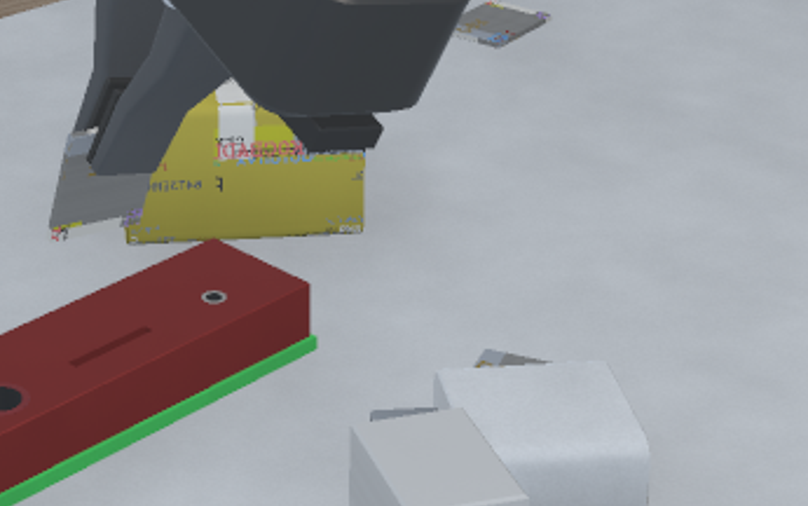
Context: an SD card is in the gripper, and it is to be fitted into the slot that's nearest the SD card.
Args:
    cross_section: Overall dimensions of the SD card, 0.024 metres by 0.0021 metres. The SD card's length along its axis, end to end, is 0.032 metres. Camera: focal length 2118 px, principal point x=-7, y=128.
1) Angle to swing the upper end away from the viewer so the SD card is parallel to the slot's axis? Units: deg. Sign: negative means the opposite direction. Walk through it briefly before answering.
Bottom at x=92, y=230
10 mm back along its center line: x=100, y=198
If it were straight, that would be at x=91, y=192
The difference has a component of 4.8 px toward the viewer
At about 1.93 px/mm, that's 4.8 / 1.93 = 2.5 mm
Its upper end leans asin(2.5 / 10) = 14° that way, so its bottom points away from the viewer
Answer: 14
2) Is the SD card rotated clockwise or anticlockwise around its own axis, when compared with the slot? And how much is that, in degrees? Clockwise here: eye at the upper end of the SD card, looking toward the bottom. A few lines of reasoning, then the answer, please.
Across its bottom, its midline runs from x=47, y=240 to x=137, y=220
Matched to the slot, that would run from x=53, y=247 to x=131, y=213
So it's rolled about 12° clockwise
Answer: 12° clockwise
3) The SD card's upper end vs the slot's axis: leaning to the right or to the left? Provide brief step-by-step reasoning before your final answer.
Bottom at x=92, y=230
10 mm back along its center line: x=100, y=198
If it were straight, that would be at x=91, y=192
The difference has a component of 8.7 px to the right
At about 4.31 px/mm, that's 8.7 / 4.31 = 2.0 mm
Its upper end leans asin(2.0 / 10) = 12° that way, so its bottom points to the left
Answer: Right
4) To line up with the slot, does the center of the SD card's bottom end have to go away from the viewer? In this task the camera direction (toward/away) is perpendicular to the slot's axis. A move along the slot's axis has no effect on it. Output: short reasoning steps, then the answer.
Bottom at x=92, y=230, slot at x=110, y=346
Gap along the axis ≈ 30.4 mm
Pushed straight in, it lands at x=97, y=342
Its miss has a component of 4.0 px away from the viewer
Scale that way ≈ 2.13 px/mm
Offset = 4.0 / 2.13 = 1.9 mm
Answer: No
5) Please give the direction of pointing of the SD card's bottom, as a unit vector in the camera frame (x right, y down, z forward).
[-0.14, 0.76, 0.63]
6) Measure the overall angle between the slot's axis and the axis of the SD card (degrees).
19
